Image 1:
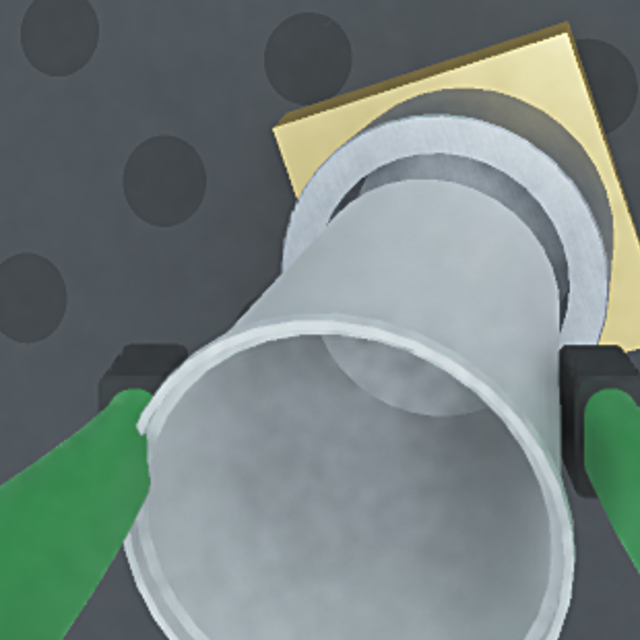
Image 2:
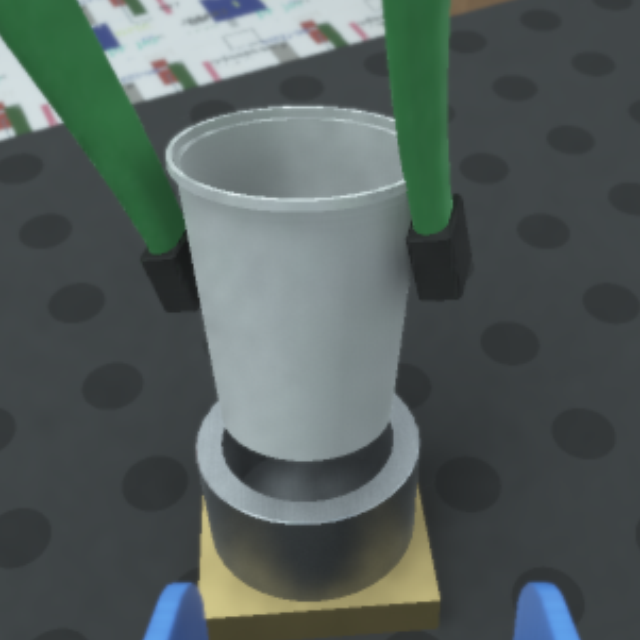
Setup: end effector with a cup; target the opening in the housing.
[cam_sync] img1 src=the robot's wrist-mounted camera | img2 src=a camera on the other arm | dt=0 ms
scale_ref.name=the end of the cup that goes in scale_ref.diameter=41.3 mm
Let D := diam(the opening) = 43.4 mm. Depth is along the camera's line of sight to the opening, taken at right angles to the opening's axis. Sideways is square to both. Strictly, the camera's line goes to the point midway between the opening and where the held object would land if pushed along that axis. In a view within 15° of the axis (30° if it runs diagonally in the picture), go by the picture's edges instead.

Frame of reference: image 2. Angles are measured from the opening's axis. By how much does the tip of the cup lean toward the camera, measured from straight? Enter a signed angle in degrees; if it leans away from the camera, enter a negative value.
6°
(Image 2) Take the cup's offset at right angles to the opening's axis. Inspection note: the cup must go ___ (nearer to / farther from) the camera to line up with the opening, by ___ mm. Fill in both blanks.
Nearer to, 0.6 mm
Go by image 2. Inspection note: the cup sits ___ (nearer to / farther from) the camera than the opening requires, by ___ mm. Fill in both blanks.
Farther from, 0.6 mm
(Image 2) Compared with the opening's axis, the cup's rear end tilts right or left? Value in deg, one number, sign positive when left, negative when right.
-2
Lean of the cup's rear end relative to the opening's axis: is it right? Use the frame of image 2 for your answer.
Yes
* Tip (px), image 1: (431, 300)
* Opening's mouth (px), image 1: (440, 279)
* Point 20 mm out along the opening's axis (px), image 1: (419, 317)
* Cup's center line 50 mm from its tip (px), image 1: (363, 473)
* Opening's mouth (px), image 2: (307, 437)
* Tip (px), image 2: (306, 406)
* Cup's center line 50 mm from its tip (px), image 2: (301, 211)
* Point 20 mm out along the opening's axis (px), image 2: (303, 376)
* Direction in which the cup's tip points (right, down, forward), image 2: [0.00, 0.78, 0.63]
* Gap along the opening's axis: 9.7 mm
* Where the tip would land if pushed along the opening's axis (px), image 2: (308, 435)
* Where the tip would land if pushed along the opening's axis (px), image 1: (441, 282)
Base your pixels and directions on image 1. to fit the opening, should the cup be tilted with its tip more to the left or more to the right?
right
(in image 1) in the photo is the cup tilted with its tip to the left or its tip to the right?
left
